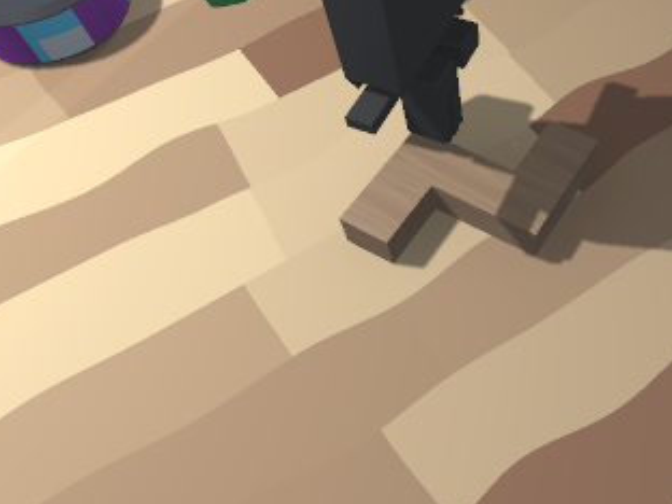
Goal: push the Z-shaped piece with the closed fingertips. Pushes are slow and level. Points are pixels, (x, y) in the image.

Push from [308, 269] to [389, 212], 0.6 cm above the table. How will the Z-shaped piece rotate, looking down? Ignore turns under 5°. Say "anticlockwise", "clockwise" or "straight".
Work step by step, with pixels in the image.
In the image, it goes mostly right.
The center of mass is at [474, 190].
The push's line passes above the center of mass.
Pushing right, above the center of mass, turns it clockwise.
Answer: clockwise
